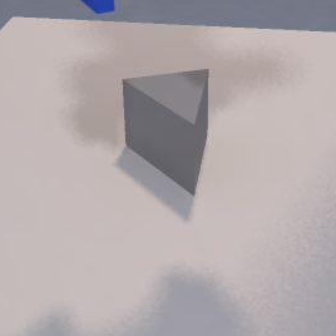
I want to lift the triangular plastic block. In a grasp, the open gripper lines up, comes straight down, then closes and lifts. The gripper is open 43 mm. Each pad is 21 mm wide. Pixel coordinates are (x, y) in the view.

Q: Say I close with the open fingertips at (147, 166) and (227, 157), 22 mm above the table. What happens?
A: It's held firmly, and lifts cleanly.
